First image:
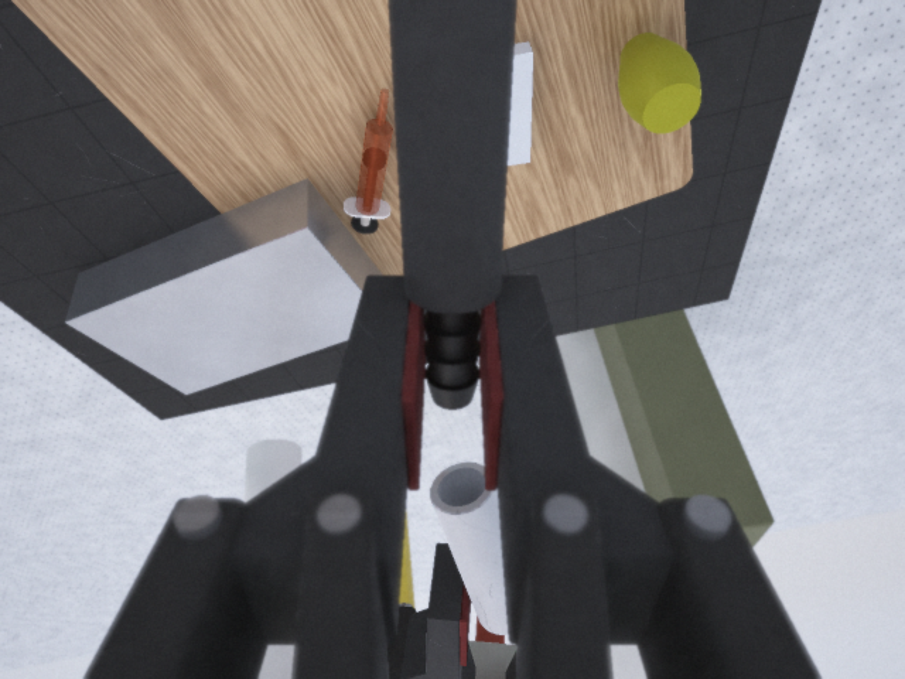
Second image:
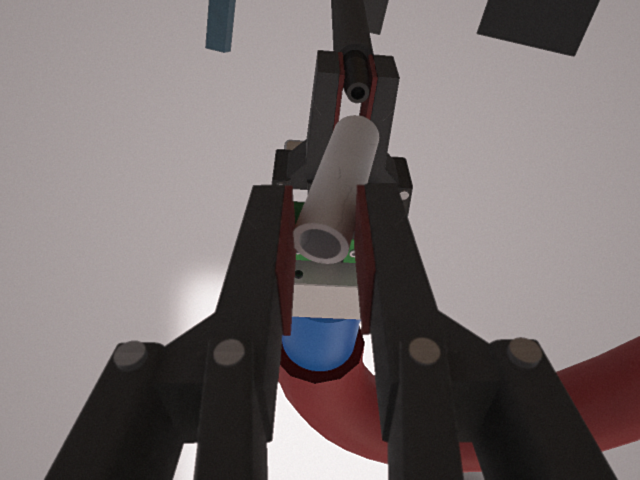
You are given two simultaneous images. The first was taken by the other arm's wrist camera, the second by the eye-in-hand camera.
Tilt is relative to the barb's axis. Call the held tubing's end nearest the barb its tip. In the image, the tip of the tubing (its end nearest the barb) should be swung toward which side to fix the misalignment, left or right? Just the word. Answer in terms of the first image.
right
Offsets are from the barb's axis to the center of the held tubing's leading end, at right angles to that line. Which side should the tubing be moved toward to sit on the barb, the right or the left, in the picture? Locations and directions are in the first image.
left
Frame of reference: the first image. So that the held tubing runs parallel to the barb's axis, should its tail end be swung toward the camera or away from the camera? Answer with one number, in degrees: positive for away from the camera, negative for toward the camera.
2.0
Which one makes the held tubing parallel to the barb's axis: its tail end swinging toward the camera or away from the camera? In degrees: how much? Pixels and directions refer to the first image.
away, 2.0 degrees
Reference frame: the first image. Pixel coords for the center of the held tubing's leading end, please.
(461, 486)
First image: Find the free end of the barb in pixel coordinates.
(452, 395)
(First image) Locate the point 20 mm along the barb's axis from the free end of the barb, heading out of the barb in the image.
(452, 465)
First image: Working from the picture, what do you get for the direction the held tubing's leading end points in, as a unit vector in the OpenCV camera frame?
[-0.24, -0.79, -0.56]
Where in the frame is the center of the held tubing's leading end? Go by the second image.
(356, 135)
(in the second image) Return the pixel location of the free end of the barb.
(357, 93)
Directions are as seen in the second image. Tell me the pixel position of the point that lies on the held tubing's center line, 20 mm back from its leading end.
(343, 174)
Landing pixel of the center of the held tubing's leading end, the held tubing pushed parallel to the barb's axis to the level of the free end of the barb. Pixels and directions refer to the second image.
(352, 93)
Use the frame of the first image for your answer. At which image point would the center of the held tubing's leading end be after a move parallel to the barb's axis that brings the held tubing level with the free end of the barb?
(462, 396)
